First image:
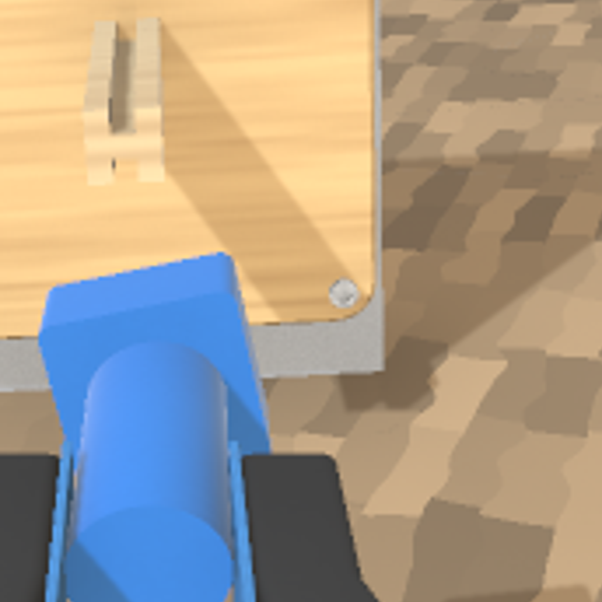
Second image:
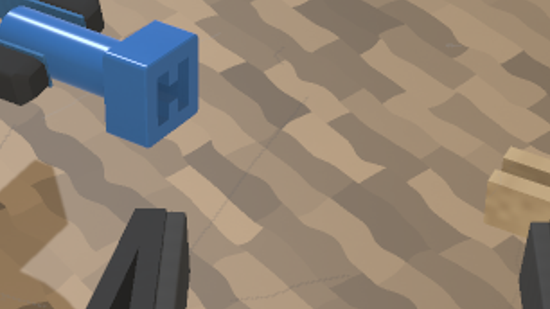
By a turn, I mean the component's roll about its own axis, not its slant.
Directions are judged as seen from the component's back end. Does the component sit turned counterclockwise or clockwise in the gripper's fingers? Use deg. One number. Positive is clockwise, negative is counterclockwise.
-13

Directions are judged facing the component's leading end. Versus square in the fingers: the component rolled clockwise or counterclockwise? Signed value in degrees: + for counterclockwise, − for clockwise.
-13

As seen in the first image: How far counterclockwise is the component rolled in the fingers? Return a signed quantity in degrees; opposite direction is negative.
13

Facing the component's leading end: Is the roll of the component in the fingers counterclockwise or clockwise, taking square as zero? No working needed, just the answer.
Clockwise

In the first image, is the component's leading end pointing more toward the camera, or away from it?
Away
